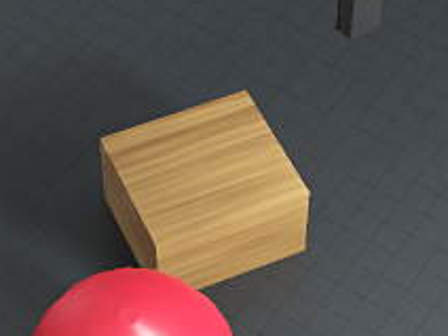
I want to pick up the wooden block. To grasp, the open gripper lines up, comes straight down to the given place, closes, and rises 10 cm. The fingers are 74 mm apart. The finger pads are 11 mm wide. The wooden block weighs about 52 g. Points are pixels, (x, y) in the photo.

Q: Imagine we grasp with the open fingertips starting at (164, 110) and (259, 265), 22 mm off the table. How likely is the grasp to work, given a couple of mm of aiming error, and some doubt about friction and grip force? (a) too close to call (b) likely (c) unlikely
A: b
